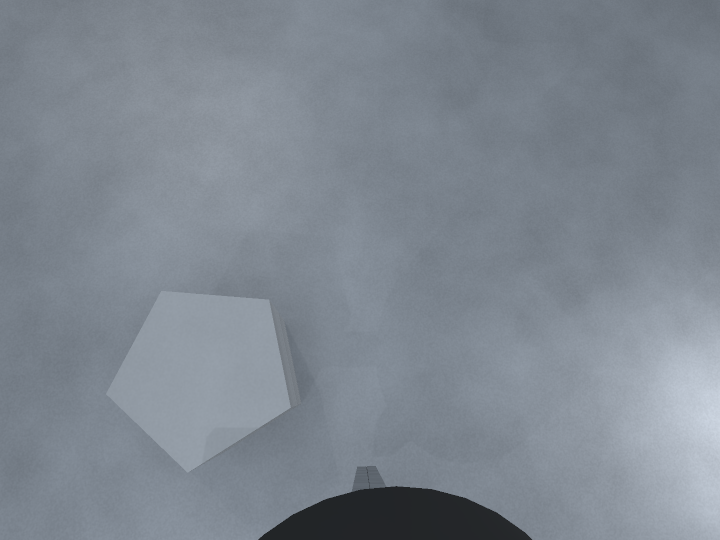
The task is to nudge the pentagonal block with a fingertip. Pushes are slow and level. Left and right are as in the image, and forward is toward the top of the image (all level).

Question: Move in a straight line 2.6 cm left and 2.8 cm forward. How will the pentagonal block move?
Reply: It slides, and turns counterclockwise by about 10° (seen from above).

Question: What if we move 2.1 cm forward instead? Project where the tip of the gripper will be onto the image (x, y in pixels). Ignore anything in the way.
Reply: [366, 410]

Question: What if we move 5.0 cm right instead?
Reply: [518, 477]
